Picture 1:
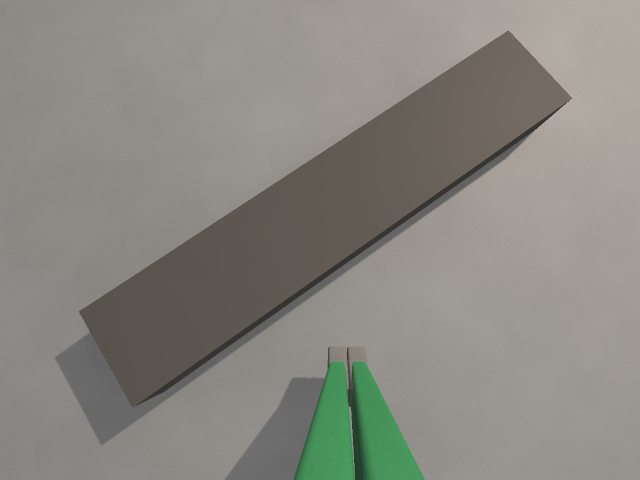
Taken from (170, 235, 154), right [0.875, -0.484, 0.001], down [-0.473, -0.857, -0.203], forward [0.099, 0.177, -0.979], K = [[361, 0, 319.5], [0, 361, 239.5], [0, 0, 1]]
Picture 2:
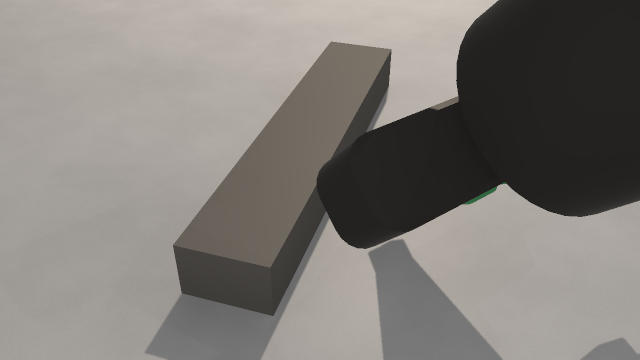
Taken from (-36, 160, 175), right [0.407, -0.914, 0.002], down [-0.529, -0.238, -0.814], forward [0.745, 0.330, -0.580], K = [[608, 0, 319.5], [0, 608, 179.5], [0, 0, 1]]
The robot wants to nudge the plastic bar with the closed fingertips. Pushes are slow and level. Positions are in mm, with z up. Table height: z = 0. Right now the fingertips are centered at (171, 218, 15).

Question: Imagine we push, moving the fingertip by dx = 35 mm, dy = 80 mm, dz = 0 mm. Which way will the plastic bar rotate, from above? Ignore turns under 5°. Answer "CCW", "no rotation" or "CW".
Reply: CW

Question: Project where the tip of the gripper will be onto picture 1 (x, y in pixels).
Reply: (324, 138)

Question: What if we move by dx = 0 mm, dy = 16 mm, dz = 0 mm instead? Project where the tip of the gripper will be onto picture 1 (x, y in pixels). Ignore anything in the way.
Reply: (324, 316)

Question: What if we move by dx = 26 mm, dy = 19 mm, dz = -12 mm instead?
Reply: (375, 278)
